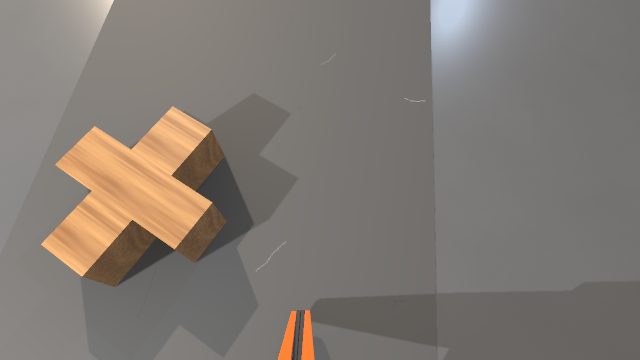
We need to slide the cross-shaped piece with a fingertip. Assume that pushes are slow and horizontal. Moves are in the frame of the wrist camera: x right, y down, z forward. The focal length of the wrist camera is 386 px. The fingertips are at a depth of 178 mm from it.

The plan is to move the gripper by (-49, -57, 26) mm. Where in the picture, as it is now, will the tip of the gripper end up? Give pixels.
(211, 192)

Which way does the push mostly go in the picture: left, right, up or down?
up

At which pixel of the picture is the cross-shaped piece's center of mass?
(144, 194)

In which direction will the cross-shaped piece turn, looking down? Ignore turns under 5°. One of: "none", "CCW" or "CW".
CCW
